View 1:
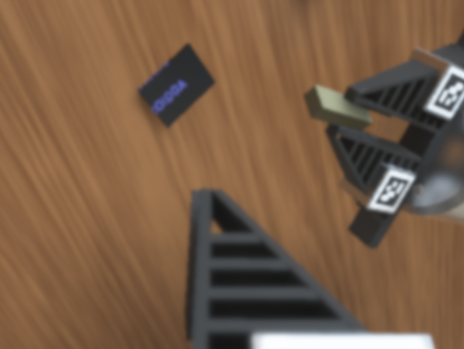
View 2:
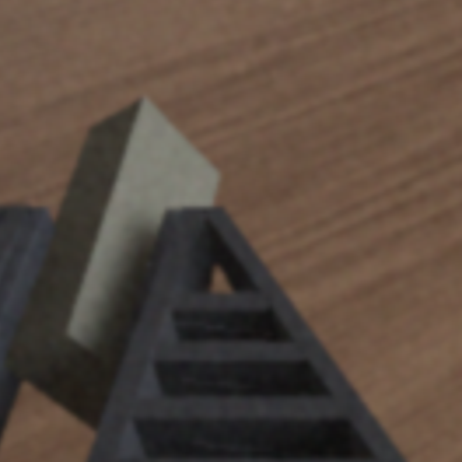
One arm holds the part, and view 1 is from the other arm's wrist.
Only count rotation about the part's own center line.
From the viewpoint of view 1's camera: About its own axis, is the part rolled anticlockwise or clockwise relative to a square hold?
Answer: Clockwise

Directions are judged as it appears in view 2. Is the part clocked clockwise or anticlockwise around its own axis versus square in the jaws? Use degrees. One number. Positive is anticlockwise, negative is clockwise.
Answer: +30

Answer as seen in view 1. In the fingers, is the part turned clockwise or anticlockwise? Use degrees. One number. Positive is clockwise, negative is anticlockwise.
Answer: +30

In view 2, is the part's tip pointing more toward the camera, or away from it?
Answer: Away
